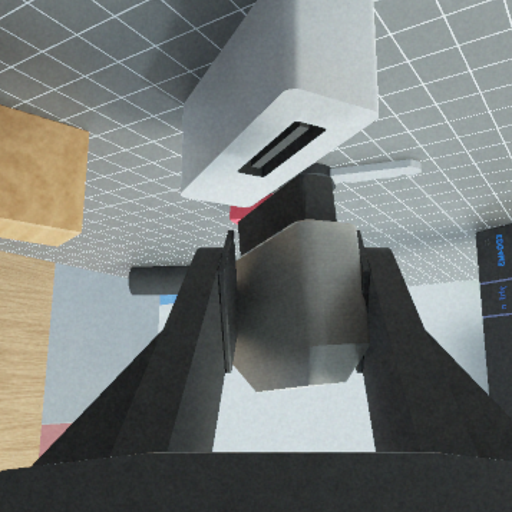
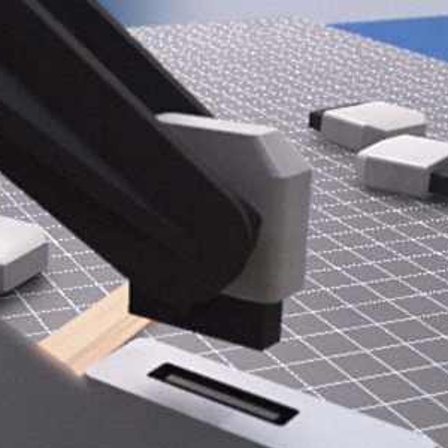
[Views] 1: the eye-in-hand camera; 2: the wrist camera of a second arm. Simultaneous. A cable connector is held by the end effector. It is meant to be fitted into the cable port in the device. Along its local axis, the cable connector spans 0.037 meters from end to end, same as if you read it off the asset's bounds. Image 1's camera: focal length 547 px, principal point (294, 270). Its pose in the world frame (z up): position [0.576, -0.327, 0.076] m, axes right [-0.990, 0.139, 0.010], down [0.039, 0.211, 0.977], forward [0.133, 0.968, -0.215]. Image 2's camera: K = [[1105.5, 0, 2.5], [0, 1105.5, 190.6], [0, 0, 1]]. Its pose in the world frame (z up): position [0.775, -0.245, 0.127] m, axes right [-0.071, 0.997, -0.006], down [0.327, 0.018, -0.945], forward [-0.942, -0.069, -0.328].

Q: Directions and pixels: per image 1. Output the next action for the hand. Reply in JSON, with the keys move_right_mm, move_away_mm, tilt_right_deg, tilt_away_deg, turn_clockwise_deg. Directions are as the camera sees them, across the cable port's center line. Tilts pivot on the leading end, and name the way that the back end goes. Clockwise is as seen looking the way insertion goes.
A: {"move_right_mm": -0.5, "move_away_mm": 4.2, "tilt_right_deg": -5, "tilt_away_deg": 1, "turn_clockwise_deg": 0}
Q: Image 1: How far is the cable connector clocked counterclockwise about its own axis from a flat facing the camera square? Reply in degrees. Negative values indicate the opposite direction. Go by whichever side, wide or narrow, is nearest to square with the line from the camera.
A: -30.2
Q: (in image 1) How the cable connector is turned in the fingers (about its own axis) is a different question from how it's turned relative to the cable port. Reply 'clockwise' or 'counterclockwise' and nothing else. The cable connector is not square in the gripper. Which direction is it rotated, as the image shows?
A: clockwise
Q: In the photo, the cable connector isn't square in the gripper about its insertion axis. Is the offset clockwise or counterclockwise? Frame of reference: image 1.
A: Clockwise
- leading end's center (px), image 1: (280, 201)
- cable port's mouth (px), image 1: (277, 152)
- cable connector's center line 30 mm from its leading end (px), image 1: (294, 348)
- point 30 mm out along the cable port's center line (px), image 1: (278, 288)
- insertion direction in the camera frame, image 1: [-0.01, -0.98, 0.21]
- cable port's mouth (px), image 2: (220, 392)
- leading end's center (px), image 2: (201, 326)
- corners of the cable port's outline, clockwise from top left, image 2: (144, 375), (166, 361), (302, 411), (282, 427)
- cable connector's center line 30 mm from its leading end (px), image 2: (209, 165)
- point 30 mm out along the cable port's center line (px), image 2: (230, 240)
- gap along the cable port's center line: 13 mm
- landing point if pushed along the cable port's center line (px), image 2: (197, 388)
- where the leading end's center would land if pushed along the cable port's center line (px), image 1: (280, 143)
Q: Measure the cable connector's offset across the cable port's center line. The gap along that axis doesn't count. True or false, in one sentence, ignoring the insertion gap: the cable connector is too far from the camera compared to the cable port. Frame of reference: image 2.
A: True, it is too far from the camera.
